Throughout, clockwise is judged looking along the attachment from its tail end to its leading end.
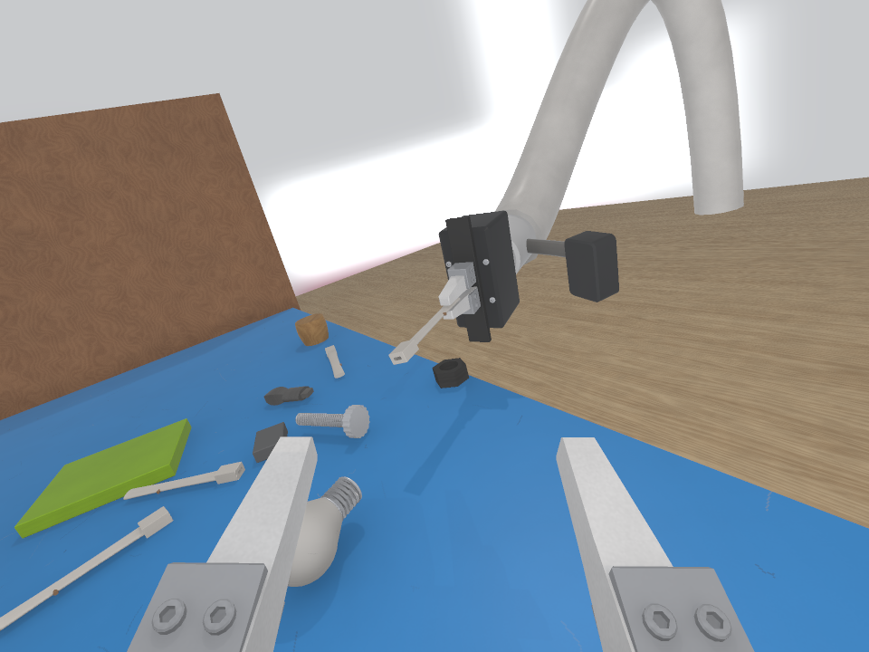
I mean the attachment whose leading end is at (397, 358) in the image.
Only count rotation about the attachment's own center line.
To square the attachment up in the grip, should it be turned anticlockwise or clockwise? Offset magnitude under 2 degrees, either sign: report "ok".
anticlockwise
